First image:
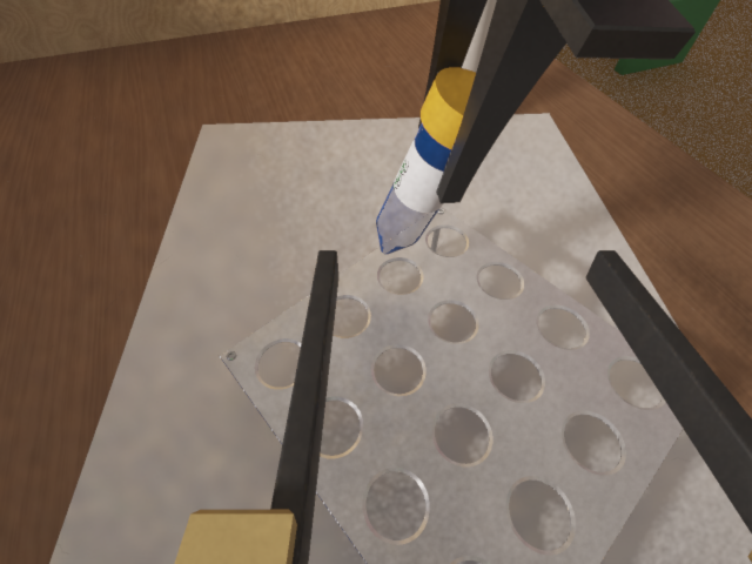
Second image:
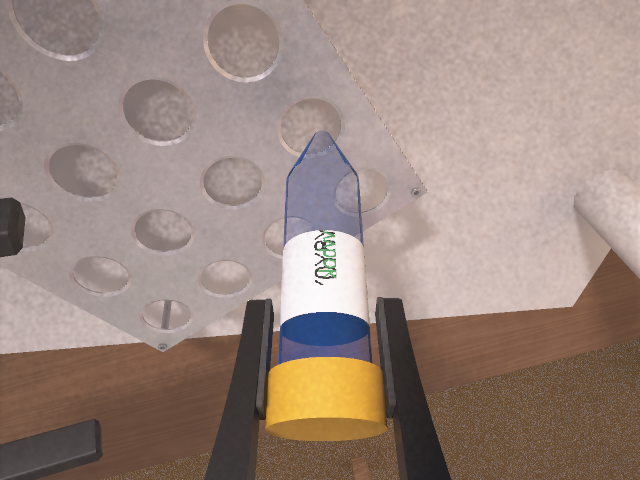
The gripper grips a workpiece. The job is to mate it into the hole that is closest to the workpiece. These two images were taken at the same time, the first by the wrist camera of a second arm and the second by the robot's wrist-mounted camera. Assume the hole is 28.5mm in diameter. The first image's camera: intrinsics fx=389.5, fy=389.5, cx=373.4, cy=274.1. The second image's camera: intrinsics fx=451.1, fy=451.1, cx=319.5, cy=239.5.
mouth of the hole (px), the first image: (400, 275)
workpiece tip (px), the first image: (385, 249)
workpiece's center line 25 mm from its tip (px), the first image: (399, 226)
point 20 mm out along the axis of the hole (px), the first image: (402, 256)
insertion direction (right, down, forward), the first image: [0.00, 0.60, 0.80]
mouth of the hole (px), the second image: (311, 128)
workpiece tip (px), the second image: (321, 136)
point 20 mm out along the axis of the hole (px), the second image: (318, 150)
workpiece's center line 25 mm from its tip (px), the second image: (322, 184)
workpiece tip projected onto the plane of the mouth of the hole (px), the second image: (312, 106)
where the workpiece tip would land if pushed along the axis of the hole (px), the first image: (384, 276)
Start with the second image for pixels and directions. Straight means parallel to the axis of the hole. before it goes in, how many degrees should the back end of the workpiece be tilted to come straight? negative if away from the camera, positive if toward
+12.8°
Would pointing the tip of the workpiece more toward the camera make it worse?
Yes
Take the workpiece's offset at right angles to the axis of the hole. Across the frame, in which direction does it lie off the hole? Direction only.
right
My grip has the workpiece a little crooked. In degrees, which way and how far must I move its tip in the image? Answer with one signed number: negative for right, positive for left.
11.9°
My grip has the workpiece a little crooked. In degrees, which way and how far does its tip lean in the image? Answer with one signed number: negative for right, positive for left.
-11.9°
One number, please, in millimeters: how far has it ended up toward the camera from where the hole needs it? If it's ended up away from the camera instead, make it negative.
+10.3 mm
